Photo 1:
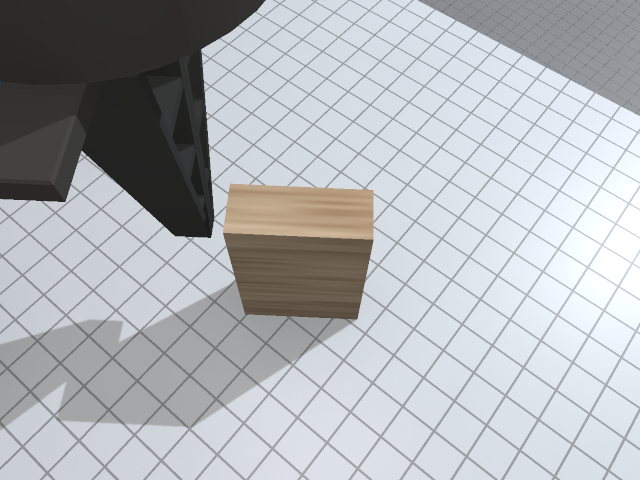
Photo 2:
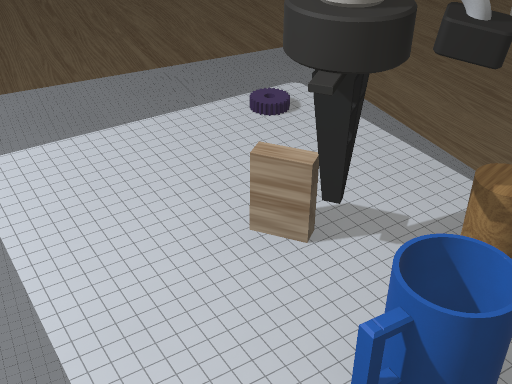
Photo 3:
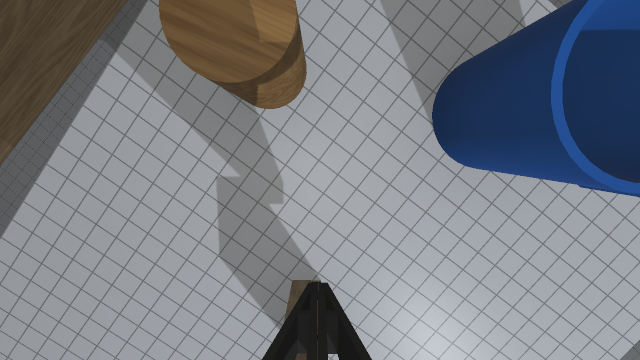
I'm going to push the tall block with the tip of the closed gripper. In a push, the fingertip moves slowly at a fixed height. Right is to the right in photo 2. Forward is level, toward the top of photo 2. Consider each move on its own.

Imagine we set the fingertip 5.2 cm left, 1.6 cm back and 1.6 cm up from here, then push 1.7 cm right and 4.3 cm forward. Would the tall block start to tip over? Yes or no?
Yes

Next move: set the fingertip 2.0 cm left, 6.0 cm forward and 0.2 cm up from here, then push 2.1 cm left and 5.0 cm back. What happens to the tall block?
It starts to tip over.

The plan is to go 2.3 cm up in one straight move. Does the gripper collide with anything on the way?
No
